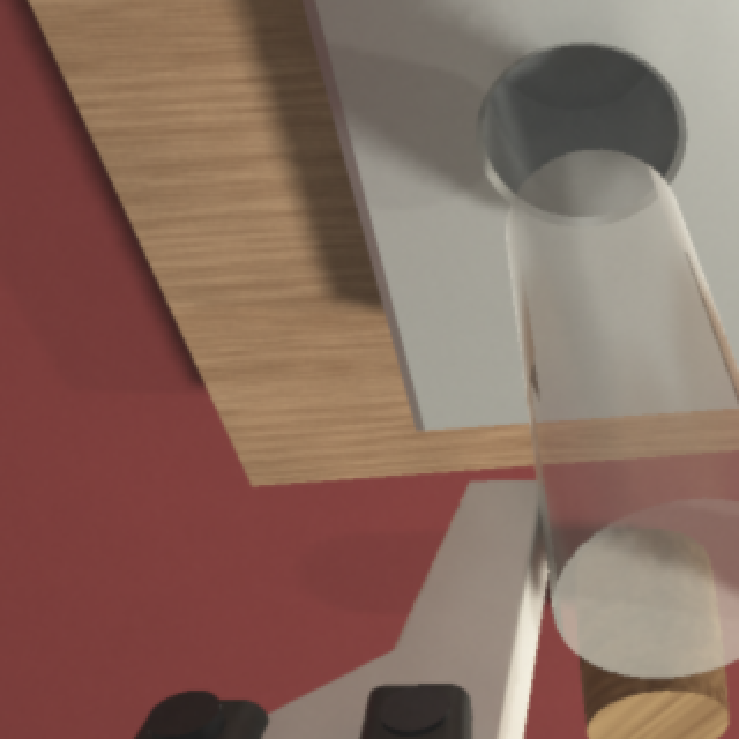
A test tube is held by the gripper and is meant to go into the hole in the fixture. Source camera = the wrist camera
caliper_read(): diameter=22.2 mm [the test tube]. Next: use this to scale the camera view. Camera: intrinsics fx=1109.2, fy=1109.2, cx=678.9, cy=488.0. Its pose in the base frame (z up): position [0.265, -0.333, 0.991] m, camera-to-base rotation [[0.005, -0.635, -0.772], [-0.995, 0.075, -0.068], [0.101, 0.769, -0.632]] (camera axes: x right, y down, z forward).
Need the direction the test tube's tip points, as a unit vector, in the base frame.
[-0.14, 0.08, -0.99]
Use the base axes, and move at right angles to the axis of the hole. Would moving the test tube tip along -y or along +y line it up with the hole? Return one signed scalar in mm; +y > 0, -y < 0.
0.5
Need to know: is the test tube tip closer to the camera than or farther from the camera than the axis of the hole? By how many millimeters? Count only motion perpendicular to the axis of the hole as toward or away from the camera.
3.5 mm farther
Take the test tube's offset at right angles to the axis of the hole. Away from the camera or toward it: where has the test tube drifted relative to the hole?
Away from it
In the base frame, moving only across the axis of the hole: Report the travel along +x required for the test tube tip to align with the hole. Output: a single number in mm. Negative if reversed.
3.4
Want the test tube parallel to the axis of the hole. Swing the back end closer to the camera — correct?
No
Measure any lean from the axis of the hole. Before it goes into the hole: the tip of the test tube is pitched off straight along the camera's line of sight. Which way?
Away from the lens
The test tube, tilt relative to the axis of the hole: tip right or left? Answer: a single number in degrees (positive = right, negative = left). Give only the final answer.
-5
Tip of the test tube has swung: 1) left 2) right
1
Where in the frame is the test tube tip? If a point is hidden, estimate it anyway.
(593, 228)
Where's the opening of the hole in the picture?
(582, 141)
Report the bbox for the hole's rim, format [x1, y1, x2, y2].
[483, 49, 678, 221]
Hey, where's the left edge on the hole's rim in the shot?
(484, 147)
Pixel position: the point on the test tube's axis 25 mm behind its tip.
(620, 339)
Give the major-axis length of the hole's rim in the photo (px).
196
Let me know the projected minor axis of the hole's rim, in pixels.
171
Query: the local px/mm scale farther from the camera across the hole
6.6
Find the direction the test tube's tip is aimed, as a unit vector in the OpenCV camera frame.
[-0.18, -0.66, 0.73]
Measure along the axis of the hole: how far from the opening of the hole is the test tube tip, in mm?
14.2 mm
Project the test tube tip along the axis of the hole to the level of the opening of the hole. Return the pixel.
(587, 163)
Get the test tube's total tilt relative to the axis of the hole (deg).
9
